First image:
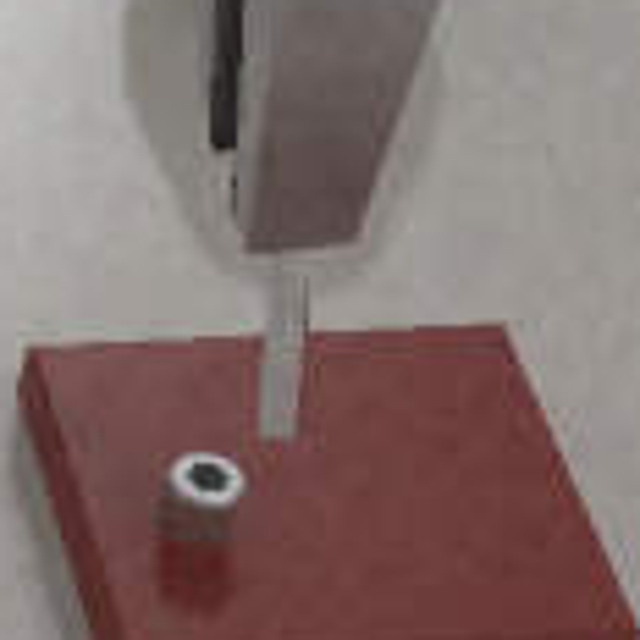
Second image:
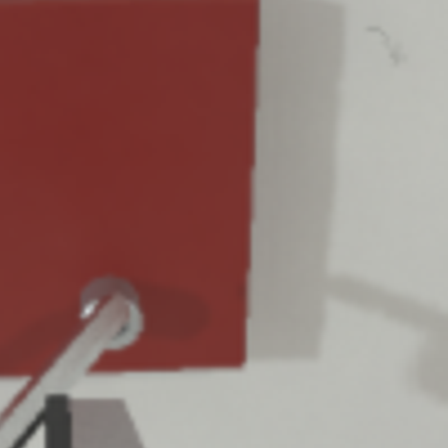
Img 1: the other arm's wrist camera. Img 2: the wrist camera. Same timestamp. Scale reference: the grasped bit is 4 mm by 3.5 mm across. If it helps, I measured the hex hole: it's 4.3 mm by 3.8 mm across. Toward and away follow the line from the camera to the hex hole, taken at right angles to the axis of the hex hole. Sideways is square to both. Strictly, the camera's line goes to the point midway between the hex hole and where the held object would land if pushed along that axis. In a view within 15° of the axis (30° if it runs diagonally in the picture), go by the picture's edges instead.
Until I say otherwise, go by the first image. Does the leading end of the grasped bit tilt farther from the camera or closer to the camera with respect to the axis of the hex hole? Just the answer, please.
closer
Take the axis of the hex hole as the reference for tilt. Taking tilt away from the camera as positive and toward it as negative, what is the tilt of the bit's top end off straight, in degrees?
+24°
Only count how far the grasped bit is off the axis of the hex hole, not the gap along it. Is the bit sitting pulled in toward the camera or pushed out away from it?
Pushed out away from the camera, 2.1 mm.
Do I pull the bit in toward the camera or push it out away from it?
Pull it in toward the camera, 2.1 mm.
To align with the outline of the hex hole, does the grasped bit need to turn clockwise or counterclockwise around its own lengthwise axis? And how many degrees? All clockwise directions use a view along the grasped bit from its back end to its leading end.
Unclear from this view: somewhere between 18° clockwise and 16° counterclockwise. A closer look or another angle would help.
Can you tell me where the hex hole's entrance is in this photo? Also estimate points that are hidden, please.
(208, 477)
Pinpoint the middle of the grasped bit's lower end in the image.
(278, 435)
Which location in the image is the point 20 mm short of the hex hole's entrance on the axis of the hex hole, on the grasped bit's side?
(257, 320)
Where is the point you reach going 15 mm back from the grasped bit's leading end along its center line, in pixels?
(290, 280)
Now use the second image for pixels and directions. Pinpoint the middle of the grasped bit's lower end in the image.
(117, 306)
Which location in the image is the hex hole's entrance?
(112, 324)
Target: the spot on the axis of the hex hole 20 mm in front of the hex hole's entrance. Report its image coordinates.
(123, 413)
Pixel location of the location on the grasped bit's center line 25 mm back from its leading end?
(21, 418)
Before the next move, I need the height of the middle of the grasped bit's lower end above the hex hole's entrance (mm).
5.5 mm
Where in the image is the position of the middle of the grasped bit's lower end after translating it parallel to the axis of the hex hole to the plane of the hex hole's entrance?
(114, 284)
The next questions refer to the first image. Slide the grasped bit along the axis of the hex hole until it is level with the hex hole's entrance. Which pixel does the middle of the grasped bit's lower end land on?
(264, 477)
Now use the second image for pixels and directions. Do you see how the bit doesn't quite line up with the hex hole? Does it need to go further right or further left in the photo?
It needs to go further left.
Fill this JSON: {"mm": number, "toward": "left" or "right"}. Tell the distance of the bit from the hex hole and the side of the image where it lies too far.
{"mm": 0.9, "toward": "right"}
